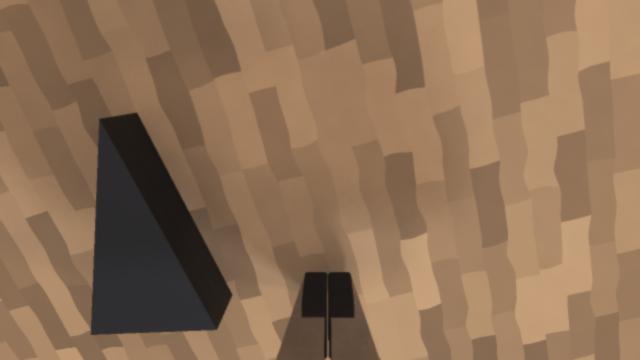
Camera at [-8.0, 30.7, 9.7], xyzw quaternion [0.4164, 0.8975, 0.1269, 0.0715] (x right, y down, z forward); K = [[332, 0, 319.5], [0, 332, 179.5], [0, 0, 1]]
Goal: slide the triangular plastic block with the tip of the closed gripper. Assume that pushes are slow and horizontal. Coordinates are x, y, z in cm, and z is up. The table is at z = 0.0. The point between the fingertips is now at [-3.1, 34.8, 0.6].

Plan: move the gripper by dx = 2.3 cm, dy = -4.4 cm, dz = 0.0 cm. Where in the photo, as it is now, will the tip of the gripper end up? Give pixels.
[173, 258]

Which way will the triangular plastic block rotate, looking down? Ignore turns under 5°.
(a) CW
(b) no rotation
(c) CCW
a
